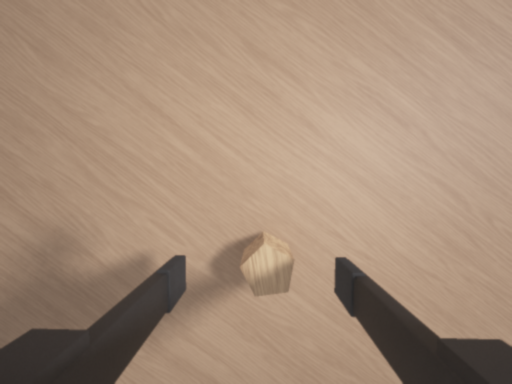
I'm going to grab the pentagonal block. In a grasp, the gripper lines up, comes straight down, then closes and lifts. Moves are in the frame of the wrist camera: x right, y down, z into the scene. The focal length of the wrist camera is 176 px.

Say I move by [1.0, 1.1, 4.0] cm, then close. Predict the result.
It's held firmly, and lifts cleanly.

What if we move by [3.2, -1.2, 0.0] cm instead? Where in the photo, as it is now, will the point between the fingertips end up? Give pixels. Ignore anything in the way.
[304, 257]

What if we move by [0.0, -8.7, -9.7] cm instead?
[271, 26]
